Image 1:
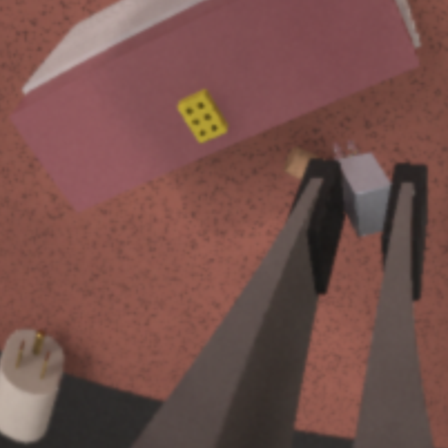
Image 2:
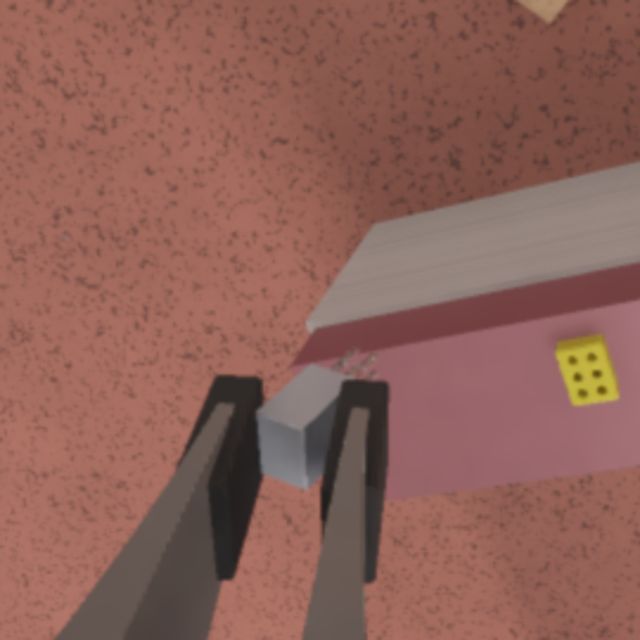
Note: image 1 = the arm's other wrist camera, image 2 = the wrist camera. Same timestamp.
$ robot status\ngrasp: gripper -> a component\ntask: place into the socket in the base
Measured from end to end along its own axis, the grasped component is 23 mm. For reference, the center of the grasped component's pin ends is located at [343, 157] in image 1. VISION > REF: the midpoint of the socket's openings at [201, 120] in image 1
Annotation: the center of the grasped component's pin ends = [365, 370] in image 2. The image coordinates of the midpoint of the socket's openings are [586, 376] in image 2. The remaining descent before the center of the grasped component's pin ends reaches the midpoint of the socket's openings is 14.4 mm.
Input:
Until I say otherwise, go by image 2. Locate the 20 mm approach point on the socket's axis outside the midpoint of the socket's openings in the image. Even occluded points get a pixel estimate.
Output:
[576, 446]
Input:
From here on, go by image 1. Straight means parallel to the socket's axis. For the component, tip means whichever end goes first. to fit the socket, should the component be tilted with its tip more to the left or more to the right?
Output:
right
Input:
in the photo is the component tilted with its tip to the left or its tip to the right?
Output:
left
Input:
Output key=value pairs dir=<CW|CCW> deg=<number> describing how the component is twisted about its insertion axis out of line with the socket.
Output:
dir=CW deg=22
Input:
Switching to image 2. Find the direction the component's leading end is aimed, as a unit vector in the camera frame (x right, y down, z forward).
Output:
[0.41, -0.43, 0.81]
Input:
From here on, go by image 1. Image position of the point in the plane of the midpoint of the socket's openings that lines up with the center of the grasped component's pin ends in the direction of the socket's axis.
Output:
[342, 126]
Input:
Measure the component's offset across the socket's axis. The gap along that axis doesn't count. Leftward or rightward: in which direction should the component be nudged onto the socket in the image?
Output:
Leftward
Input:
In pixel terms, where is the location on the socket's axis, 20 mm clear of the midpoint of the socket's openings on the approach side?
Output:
[188, 163]
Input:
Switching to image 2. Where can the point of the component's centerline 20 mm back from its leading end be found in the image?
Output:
[294, 439]
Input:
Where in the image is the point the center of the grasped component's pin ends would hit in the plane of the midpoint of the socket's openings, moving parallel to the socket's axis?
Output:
[389, 326]
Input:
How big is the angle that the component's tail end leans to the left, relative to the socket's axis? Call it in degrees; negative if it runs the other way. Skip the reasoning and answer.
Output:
14
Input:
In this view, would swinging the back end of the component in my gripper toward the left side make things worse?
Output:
Yes
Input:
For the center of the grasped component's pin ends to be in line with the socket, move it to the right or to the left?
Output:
right
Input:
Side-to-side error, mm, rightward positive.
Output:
-36 mm
